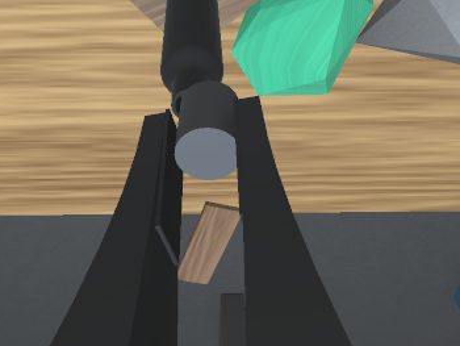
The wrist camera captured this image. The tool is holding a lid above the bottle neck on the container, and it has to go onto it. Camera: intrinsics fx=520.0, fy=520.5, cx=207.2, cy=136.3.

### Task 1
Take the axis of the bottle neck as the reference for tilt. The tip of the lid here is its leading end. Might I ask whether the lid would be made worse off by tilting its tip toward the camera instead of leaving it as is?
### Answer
No
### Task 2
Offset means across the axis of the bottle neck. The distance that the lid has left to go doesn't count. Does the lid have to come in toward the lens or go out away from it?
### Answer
out
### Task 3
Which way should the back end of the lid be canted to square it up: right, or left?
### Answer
It should be canted right.
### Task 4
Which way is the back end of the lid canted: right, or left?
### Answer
It's canted left.
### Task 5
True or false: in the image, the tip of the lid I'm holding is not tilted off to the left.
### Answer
True
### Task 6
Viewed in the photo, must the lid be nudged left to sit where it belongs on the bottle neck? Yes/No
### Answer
Yes
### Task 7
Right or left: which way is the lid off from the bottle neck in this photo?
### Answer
It's off to the right.
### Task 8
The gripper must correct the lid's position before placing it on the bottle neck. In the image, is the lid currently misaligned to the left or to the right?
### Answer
To the right
